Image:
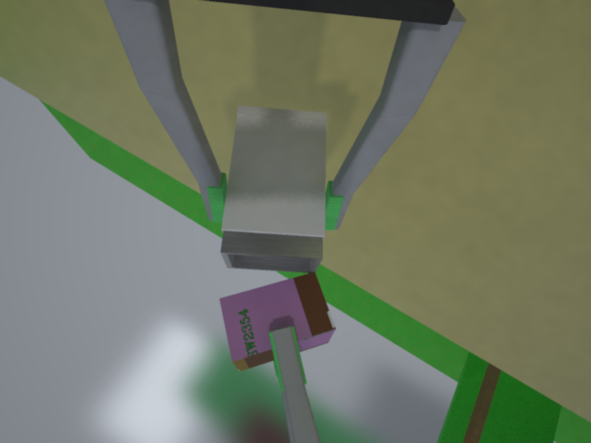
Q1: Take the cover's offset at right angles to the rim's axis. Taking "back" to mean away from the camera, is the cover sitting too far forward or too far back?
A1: too far back

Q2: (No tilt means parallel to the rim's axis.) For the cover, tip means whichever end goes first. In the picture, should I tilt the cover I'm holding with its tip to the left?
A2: No

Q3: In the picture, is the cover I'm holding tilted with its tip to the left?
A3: Yes

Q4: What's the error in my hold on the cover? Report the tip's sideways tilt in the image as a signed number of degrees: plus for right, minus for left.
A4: -19°

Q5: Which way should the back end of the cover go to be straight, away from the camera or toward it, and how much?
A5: Away from the camera, 10 degrees.

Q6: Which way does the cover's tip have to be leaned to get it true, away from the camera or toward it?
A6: Toward

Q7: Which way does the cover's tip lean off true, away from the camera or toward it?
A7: Away
